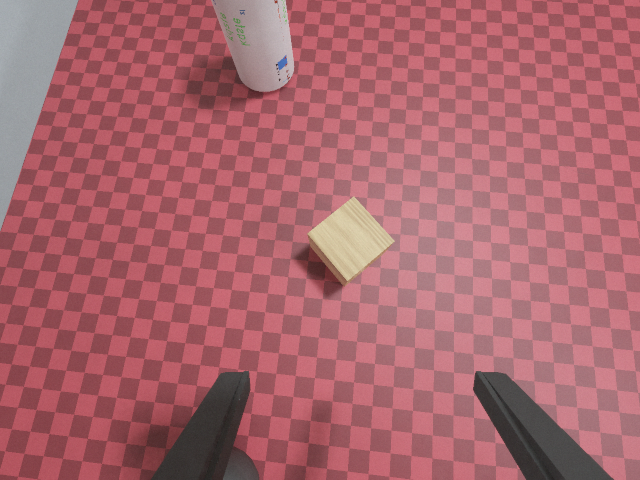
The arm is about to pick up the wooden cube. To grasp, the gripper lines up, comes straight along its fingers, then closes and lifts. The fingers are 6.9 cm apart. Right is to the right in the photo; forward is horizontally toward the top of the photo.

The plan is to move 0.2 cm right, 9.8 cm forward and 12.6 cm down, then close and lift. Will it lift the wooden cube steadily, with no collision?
No.

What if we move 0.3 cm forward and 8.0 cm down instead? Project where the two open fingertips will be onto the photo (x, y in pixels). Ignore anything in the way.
(284, 346) and (409, 346)

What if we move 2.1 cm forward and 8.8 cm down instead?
(286, 312) and (404, 312)

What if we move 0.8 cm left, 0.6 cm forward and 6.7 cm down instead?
(265, 342) and (399, 342)

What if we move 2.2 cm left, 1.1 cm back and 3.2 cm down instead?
(212, 394) and (385, 395)
